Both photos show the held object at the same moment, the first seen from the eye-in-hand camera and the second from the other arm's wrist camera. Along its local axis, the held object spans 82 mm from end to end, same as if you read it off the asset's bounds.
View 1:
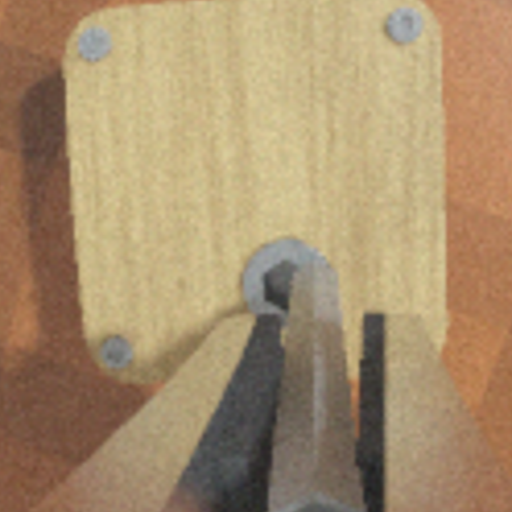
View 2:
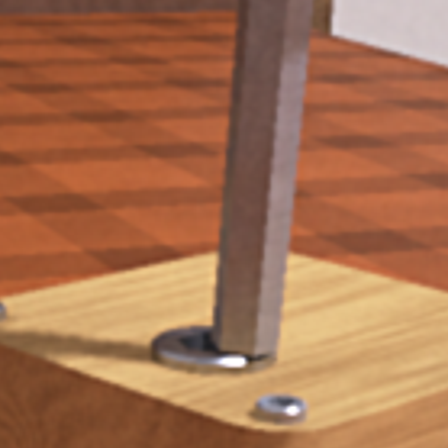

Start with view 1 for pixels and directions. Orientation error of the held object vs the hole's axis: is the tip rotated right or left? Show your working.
Tip at (315, 284)
50 mm back along its center line: (315, 390)
If it were straight, that would be at (278, 380)
The difference has a component of 37.1 px right
At about 9.74 px/mm, that's 37.1 / 9.74 = 3.8 mm
Its rear end leans asin(3.8 / 50) = 4° that way, so its tip points left
Answer: Left

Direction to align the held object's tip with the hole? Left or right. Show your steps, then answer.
Tip at (315, 284), hole at (286, 286)
Gap along the axis ≈ 0.4 mm
Pushed straight in, it lands at (315, 283)
Its miss has a component of 29.1 px right
Scale that way ≈ 6.42 px/mm
Offset = 29.1 / 6.42 = 4.5 mm
Answer: Left

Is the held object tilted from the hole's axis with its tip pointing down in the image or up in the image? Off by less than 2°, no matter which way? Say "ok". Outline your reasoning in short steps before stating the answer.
Tip at (315, 284)
50 mm back along its center line: (315, 390)
If it were straight, that would be at (278, 380)
The difference has a component of 10.8 px down in the image
At about 9.38 px/mm, that's 10.8 / 9.38 = 1.2 mm
Its rear end leans asin(1.2 / 50) = 1° that way, so its tip points up in the image
Answer: ok
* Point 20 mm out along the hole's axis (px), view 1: (270, 315)
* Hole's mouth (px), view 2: (213, 342)
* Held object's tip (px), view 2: (244, 347)
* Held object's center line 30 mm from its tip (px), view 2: (268, 80)
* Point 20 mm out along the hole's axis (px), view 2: (220, 167)
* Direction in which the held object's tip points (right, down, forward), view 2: [-0.07, 0.89, 0.44]
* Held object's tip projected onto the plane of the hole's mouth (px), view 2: (244, 350)

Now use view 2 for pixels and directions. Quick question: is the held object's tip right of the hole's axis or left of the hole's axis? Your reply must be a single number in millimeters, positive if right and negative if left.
+3.5

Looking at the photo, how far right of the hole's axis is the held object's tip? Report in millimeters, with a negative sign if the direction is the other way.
+3.5

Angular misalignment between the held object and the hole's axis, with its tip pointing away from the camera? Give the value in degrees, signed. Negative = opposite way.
+4

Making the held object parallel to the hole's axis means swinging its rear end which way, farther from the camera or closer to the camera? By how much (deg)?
Farther, 4°
